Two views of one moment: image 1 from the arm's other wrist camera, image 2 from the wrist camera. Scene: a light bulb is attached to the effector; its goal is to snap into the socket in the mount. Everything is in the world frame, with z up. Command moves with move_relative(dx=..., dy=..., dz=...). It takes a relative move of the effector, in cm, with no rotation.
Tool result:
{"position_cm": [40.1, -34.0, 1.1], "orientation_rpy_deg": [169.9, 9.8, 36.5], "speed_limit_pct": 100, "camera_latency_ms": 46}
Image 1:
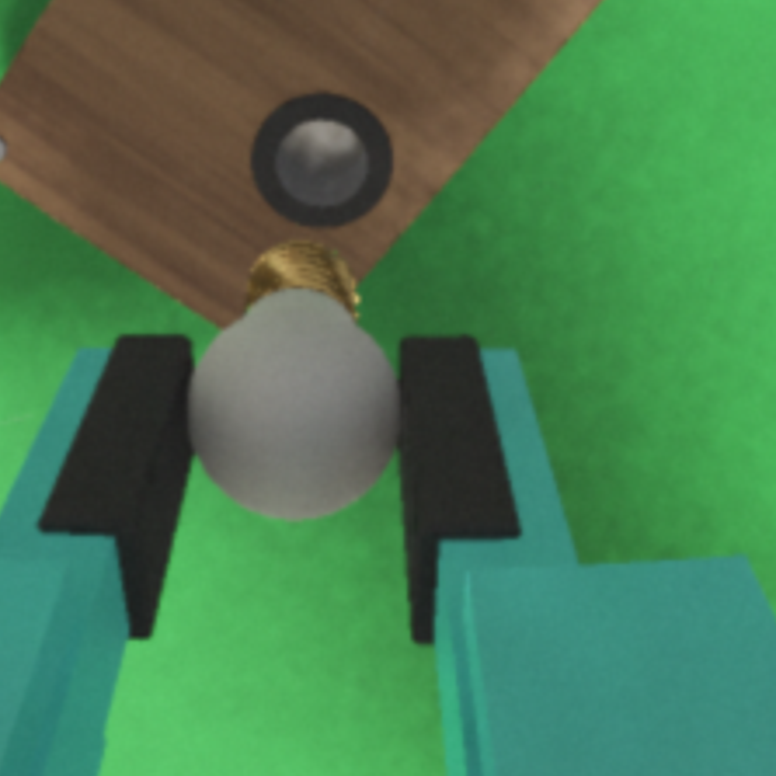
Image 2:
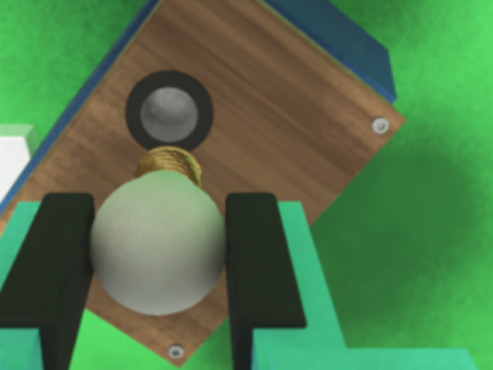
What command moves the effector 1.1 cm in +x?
move_relative(dx=1.1, dy=0.0, dz=0.0)

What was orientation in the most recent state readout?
[169.9, 9.8, 36.5]
